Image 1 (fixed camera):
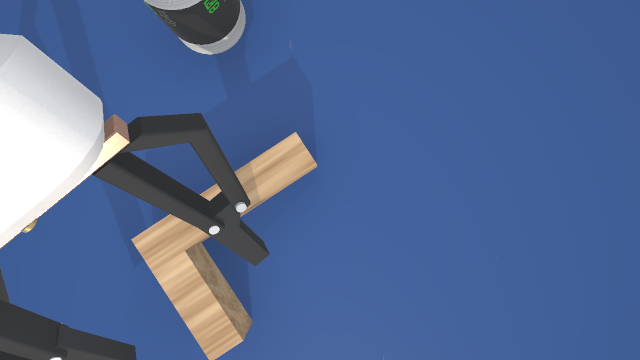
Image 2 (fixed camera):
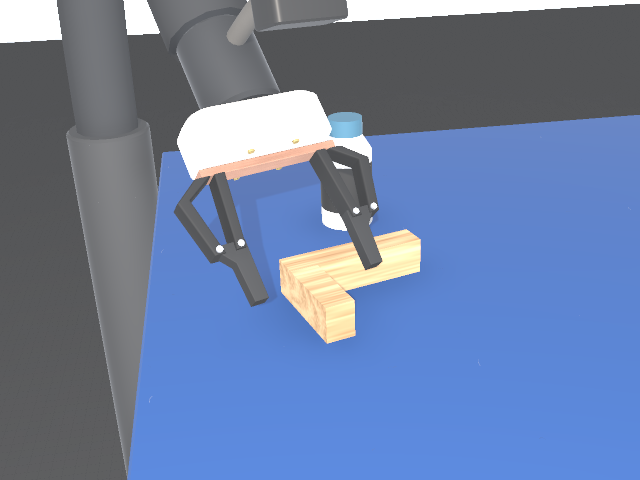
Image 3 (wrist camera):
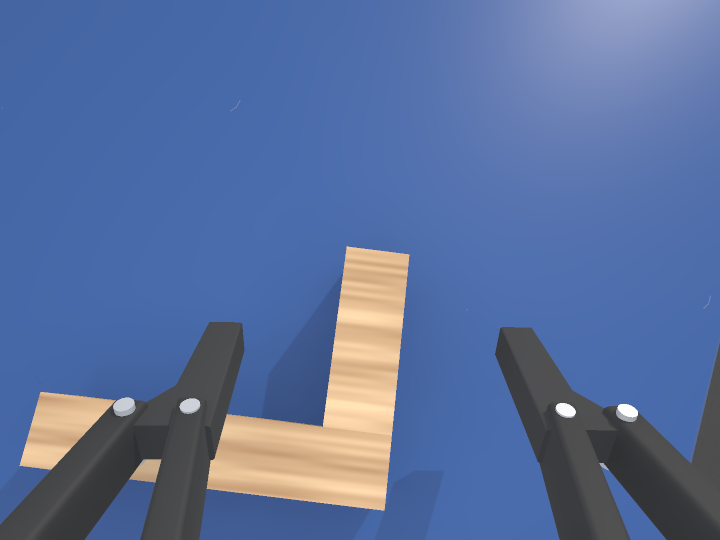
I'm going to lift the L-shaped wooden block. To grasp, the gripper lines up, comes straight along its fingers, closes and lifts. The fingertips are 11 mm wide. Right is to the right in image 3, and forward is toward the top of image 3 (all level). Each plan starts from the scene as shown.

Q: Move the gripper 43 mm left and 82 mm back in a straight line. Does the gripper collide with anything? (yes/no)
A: yes

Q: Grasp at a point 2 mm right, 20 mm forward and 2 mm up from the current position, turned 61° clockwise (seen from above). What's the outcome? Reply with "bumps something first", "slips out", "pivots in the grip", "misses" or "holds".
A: slips out

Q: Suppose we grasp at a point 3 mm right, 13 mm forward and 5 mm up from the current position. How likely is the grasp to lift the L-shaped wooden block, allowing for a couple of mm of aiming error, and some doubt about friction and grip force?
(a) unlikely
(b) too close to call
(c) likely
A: a

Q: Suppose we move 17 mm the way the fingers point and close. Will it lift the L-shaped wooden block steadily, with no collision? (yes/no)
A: yes

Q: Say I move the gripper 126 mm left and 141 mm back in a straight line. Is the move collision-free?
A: No.

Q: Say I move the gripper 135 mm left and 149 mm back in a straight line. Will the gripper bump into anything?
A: Yes

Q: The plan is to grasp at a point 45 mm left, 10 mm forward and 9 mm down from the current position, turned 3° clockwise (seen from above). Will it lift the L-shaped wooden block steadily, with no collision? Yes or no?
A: No

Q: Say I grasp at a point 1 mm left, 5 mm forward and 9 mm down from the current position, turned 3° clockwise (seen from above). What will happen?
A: It's held firmly, and lifts cleanly.
